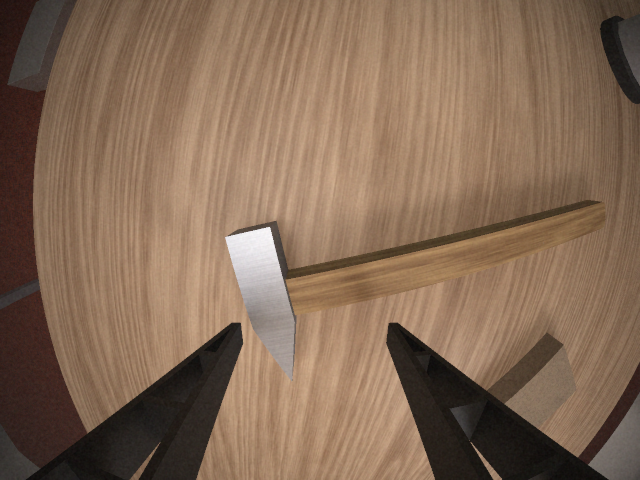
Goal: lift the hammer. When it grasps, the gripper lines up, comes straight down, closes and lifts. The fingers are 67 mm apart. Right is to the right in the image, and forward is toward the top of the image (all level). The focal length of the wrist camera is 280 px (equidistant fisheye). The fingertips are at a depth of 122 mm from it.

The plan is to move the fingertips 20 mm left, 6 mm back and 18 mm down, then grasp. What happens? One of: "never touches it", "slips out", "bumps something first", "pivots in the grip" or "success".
success

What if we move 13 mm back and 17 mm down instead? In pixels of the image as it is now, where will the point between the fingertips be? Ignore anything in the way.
(314, 339)

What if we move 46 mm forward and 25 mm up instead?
(313, 248)
